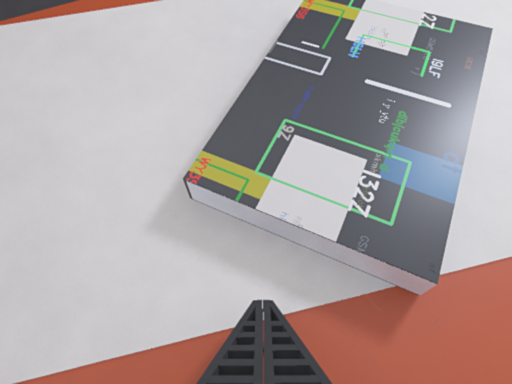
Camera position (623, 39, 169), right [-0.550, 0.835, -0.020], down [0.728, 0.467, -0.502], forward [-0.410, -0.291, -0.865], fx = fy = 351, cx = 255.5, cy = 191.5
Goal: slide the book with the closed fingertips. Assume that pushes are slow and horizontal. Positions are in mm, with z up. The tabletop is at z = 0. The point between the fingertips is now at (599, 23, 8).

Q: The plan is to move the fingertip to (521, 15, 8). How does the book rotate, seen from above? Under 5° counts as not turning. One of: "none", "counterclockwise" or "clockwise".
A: none
